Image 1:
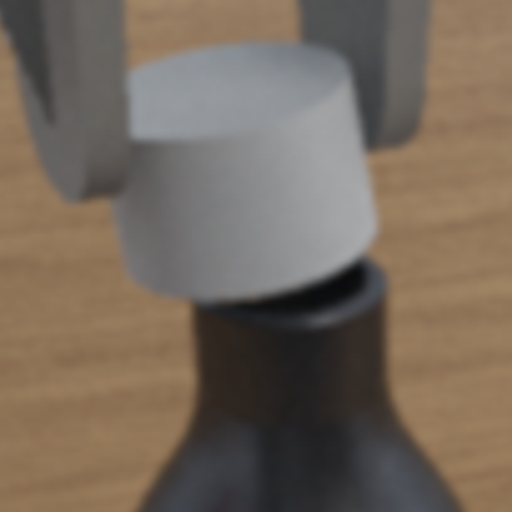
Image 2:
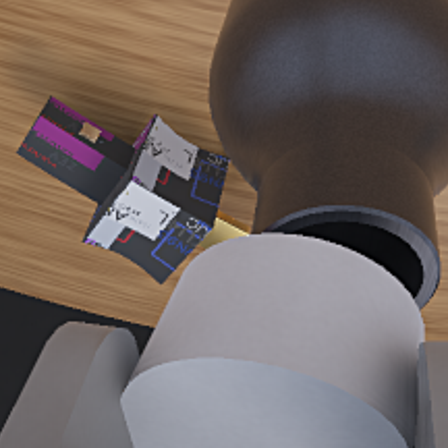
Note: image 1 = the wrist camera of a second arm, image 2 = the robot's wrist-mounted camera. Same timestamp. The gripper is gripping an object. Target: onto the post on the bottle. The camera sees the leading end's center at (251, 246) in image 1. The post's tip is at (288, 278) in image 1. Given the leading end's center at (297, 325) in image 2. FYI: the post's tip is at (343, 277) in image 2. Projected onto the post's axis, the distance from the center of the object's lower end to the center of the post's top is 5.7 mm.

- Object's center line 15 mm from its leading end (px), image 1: (224, 115)
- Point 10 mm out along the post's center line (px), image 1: (284, 195)
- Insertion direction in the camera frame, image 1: [-0.03, 0.85, 0.53]
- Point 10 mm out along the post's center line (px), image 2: (341, 344)
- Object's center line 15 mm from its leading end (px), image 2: (268, 428)
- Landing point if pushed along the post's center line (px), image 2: (301, 288)
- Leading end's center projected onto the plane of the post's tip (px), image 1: (254, 293)
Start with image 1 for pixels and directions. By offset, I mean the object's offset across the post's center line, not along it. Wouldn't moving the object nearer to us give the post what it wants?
No
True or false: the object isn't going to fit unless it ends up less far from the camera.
False
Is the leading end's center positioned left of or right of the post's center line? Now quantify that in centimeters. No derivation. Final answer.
Left, 0.4 cm
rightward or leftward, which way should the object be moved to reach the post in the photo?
rightward
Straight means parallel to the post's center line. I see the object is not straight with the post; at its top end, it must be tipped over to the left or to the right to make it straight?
It must be tipped to the right.
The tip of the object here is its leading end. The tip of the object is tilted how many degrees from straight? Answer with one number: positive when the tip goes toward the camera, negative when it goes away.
+1.7°
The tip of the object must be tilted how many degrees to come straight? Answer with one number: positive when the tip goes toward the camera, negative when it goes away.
-1.7°
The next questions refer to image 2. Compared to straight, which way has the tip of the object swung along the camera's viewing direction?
Away from the camera
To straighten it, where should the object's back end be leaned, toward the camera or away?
It should be leaned away from the camera.
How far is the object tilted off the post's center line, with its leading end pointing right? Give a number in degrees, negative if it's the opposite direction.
7.2
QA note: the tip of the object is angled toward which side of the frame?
Right
